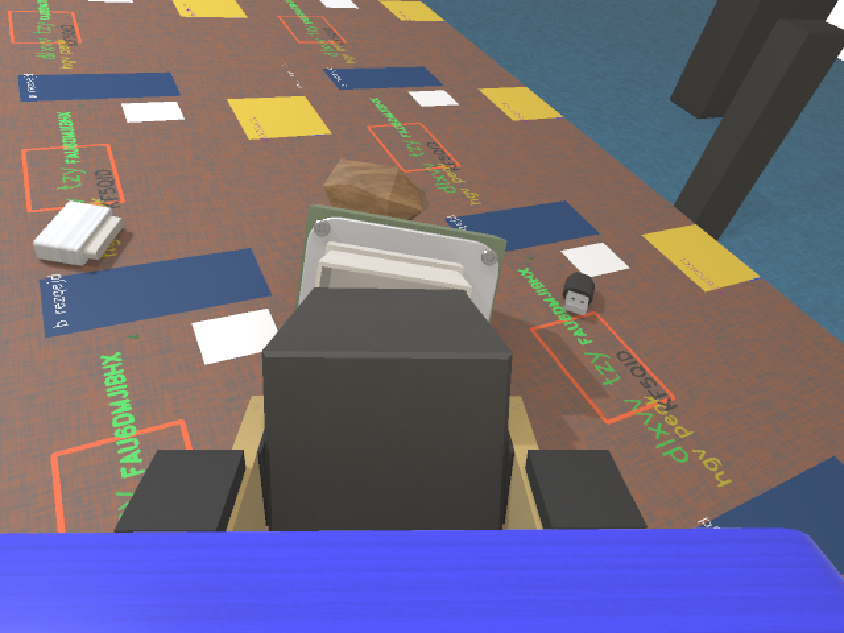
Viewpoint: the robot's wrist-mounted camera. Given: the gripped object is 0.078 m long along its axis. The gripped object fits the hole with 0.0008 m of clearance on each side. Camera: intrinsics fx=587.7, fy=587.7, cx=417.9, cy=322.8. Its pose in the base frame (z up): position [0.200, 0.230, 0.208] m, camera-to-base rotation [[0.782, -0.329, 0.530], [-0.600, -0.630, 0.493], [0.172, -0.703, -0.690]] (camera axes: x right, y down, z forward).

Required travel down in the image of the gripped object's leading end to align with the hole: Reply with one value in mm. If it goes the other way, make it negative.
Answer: -1
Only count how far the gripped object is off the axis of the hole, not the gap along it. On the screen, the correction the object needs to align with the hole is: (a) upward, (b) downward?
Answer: (a) upward
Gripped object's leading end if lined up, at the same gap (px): (383, 356)
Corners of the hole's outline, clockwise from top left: (322, 266), (467, 290), (440, 425), (302, 405)
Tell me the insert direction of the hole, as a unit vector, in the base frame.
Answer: [0.55, 0.64, -0.53]
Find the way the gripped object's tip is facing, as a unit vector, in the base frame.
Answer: [0.55, 0.64, -0.53]
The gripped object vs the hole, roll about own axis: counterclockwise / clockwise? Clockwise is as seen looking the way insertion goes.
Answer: Counterclockwise
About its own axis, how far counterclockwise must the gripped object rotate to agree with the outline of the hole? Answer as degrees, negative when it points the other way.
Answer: -9
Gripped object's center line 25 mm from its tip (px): (388, 384)
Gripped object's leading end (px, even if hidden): (388, 359)
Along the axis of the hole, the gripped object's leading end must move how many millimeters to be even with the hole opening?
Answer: Hard to tell from nearly end-on: about 6 to 27 mm. A look from the side would help.
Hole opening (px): (383, 348)
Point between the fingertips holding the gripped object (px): (387, 428)
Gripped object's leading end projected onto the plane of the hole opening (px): (388, 352)
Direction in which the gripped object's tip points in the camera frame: [-0.05, -0.21, 0.98]
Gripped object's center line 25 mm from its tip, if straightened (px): (388, 384)
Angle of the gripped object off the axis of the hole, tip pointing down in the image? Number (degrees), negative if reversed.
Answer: 0
